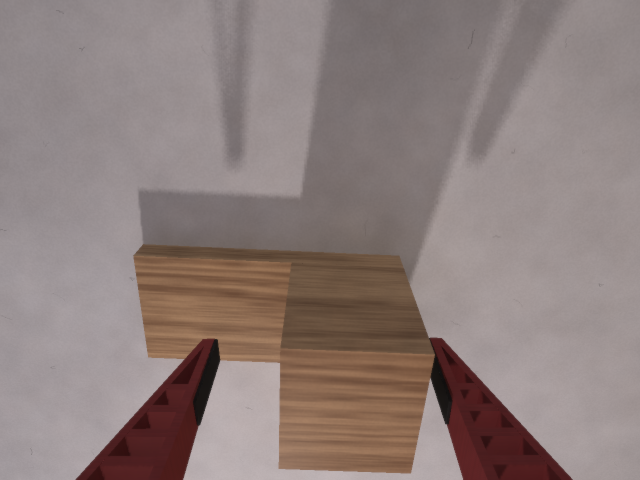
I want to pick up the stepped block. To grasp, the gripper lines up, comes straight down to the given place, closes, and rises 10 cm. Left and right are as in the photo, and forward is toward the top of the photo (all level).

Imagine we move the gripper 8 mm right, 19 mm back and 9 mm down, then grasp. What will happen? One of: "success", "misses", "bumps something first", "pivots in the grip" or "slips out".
success
